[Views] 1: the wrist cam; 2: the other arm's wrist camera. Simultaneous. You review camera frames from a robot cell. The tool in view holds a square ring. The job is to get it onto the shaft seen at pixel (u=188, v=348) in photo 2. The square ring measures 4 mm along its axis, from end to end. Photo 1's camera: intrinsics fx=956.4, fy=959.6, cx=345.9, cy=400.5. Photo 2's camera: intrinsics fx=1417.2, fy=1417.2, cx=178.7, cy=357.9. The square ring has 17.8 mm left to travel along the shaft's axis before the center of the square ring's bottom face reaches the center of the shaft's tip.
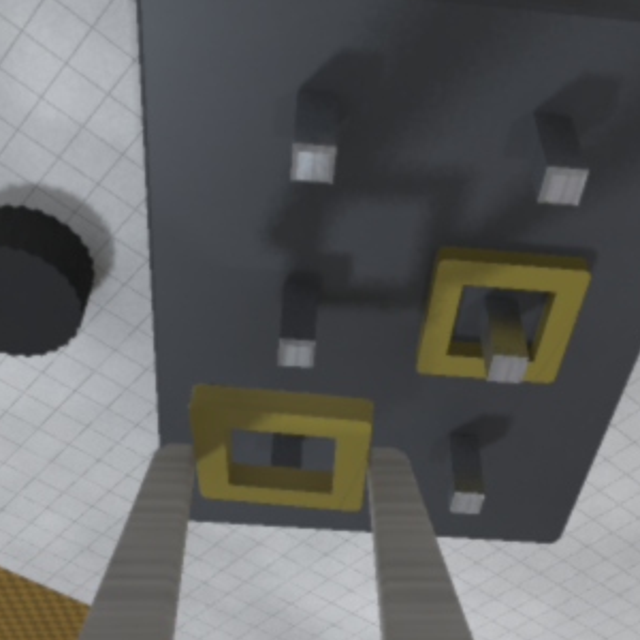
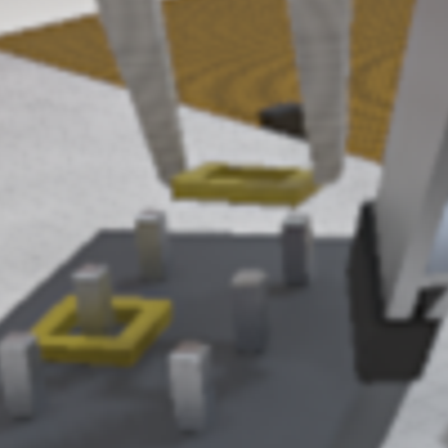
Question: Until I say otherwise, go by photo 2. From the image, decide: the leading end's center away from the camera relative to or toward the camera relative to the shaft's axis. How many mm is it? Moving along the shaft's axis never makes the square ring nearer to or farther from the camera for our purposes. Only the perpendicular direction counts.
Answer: 36.7 mm away

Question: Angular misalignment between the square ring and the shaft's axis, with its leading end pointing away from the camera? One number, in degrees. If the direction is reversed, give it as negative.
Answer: -8.4

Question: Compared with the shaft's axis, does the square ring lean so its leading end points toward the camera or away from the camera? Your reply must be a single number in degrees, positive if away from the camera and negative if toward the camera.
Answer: -8.4
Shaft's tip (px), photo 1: (313, 166)
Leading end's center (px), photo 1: (283, 439)
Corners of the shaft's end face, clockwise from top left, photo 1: (298, 151), (330, 154), (327, 182), (296, 179)
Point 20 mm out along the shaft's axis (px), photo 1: (309, 248)
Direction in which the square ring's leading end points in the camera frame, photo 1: [0.07, -0.81, 0.58]
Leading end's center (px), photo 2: (249, 194)
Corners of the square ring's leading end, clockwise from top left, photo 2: (167, 200), (206, 180), (326, 188), (297, 210)
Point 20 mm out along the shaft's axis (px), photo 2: (178, 252)
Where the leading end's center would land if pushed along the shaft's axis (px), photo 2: (256, 272)
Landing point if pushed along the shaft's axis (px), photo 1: (287, 364)

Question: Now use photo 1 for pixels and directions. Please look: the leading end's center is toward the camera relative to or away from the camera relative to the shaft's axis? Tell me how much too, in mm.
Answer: 39.7 mm away

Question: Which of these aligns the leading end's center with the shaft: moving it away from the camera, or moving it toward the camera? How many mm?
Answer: 39.7 mm toward

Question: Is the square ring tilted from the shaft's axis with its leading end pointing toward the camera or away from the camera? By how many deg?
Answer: 10.1 deg toward
